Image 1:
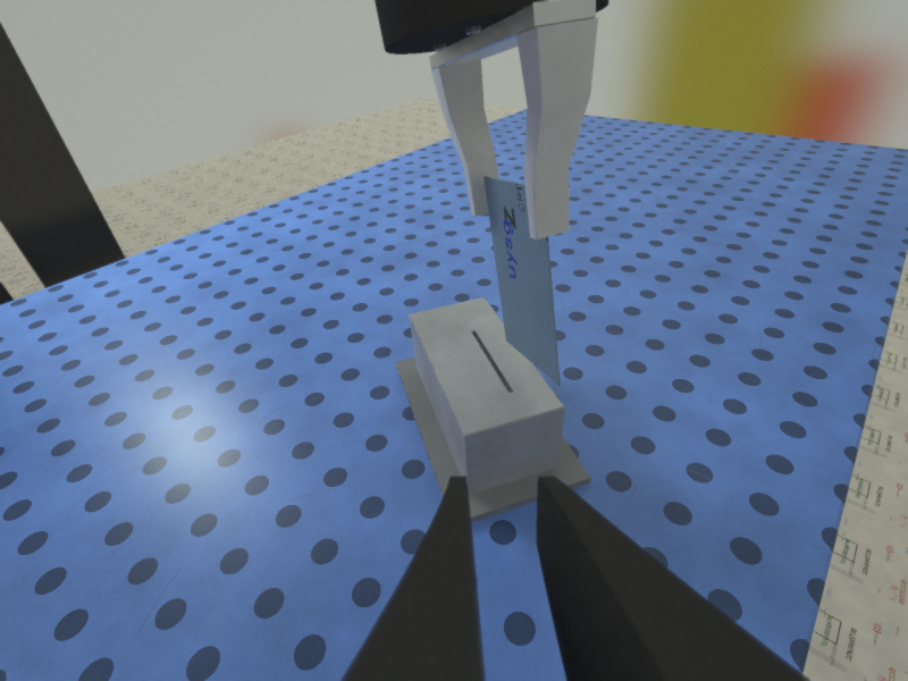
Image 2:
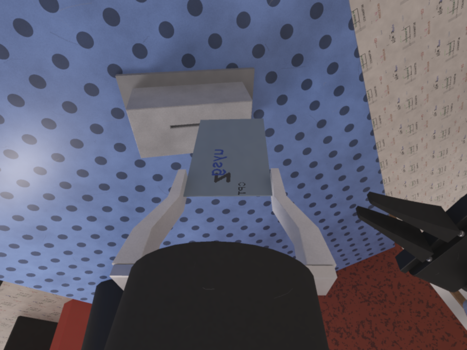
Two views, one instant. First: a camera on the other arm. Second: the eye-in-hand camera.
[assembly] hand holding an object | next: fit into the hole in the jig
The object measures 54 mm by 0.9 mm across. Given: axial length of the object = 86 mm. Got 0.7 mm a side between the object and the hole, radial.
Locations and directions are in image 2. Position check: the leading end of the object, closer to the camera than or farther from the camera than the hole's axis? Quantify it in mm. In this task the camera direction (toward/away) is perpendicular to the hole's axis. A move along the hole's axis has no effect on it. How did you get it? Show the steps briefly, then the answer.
Image 2: tip at (231, 119), hole at (201, 124)
Image 1: tip at (530, 360), hole at (491, 358)
Let g be the gap along the axis, d the offset away from image 2's camera, and s the offset to the right in image 2
s ≈ 27.1 mm
In image 2 it looks -0.7 mm out along the axis: 0.5 g + 0.86 d - 0.1 s = -0.7
In image 1 it looks -1.4 mm out along the axis: 0.77 g - 0.33 d - 0.54 s = -1.4
Solving: g = 14.6 mm, d = -6.1 mm
Answer: closer, 6.1 mm

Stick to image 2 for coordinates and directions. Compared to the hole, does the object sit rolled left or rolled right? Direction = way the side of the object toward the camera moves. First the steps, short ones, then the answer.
Across its tip, its midline runs from (202, 120) to (261, 118)
Matched to the hole, that would run from (202, 118) to (261, 120)
So it's rolled about 3° left
Answer: left

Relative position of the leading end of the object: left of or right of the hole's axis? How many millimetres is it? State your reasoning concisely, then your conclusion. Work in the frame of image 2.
Tip at (231, 119), hole at (201, 124)
Gap along the axis ≈ 14.7 mm
Pushed straight in, it lands at (228, 111)
Its miss has a component of 29.7 px right
Scale that way ≈ 1.1 px/mm
Offset = 29.7 / 1.1 = 27.0 mm
Answer: right, 27.0 mm

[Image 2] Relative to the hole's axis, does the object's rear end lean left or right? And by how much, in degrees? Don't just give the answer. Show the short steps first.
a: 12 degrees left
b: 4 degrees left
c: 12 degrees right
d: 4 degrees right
Tip at (231, 119)
50 mm back along its center line: (229, 157)
If it were straight, that would be at (244, 154)
The difference has a component of 14.7 px left
At about 1.41 px/mm, that's 14.7 / 1.41 = 10.4 mm
Its rear end leans asin(10.4 / 50) = 12° that way, so its tip points right
Answer: a
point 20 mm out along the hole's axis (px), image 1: (490, 329)
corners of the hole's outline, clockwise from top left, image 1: (472, 331), (475, 330), (513, 390), (509, 391)
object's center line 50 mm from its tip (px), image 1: (519, 264)
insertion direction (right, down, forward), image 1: [0.06, 0.79, 0.60]
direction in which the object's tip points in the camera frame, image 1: [0.17, 0.88, 0.44]
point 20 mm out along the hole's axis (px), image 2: (203, 136)
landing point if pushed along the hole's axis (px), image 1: (529, 383)

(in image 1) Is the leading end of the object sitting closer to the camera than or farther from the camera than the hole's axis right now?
closer

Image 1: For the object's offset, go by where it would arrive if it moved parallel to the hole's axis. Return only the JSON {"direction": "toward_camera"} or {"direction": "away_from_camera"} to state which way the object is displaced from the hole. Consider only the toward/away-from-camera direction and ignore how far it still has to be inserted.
{"direction": "toward_camera"}
